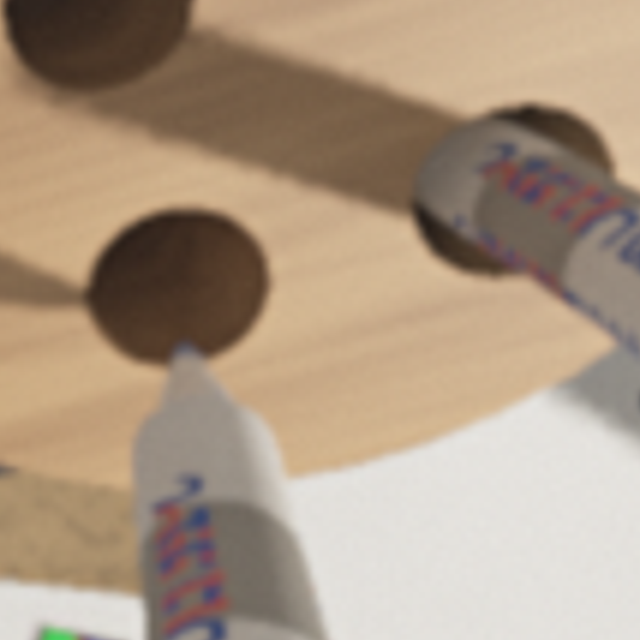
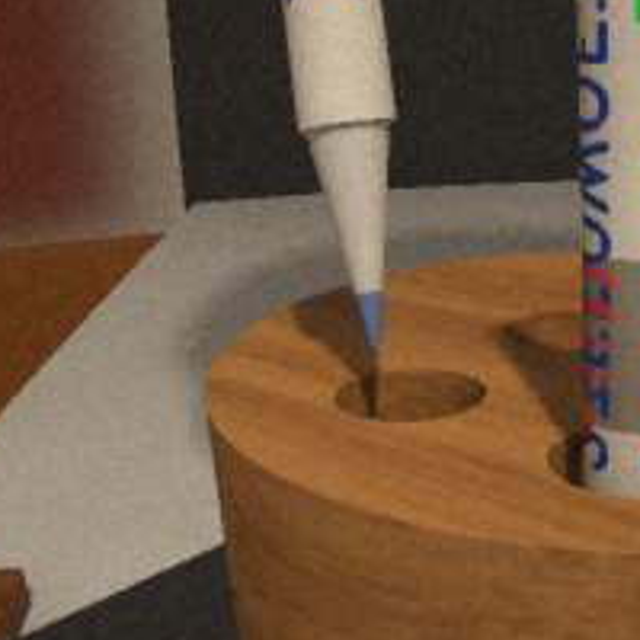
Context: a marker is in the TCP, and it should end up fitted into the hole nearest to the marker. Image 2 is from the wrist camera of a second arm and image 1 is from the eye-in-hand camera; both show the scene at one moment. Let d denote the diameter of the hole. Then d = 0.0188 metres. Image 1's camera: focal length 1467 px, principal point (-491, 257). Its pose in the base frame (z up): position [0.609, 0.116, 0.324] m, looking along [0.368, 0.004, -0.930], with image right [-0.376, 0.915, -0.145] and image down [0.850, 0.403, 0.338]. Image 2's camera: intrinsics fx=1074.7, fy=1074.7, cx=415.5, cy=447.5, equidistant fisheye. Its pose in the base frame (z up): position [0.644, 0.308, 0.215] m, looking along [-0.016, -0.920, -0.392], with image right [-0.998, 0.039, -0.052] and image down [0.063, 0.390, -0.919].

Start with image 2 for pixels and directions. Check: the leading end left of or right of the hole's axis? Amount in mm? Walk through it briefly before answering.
Leading end at (375, 346), hole at (410, 393)
Gap along the axis ≈ 6.7 mm
Pushed straight in, it lands at (378, 398)
Its miss has a component of 31.5 px left
Scale that way ≈ 8.18 px/mm
Offset = 31.5 / 8.18 = 3.9 mm
Final answer: left, 3.9 mm
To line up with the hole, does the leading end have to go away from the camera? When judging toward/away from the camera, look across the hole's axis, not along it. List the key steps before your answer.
Image 2: leading end at (375, 346), hole at (410, 393)
Image 1: leading end at (184, 347), hole at (177, 289)
Let g be the gap along the axis, d the offset away from image 2's camera, and s the offset to the right in image 2
s ≈ -3.9 mm
In image 2 it looks 5.9 mm out along the axis: 0.94 g + 0.34 d + 0.01 s = 5.9
In image 1 it looks 5.3 mm out along the axis: 0.44 g - 0.8 d - 0.4 s = 5.3
Solving: g = 6.7 mm, d = -1.0 mm
Final answer: yes
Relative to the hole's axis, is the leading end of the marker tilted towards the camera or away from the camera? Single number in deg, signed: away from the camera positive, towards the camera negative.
-11
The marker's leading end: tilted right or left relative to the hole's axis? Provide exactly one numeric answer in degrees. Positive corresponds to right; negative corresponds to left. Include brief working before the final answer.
Leading end at (375, 346)
30 mm back along its center line: (343, 97)
If it were straight, that would be at (358, 94)
The difference has a component of 16.5 px left
At about 8.68 px/mm, that's 16.5 / 8.68 = 1.9 mm
Its back end leans asin(1.9 / 30) = 4° that way, so its leading end points right
Final answer: 4
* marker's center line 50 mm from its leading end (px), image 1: (226, 592)
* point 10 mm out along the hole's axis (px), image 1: (204, 324)
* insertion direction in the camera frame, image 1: [0.14, -0.34, 0.93]
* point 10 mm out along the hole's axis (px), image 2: (405, 315)
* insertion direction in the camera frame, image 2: [0.05, 0.92, 0.39]
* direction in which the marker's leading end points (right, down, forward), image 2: [0.12, 0.97, 0.20]
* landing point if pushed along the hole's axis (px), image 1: (166, 323)
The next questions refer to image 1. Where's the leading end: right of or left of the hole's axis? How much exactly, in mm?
left, 0.5 mm
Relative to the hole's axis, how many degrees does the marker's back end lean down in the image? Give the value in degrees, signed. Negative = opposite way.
-1
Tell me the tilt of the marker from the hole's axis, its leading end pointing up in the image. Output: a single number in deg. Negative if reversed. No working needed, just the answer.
-1
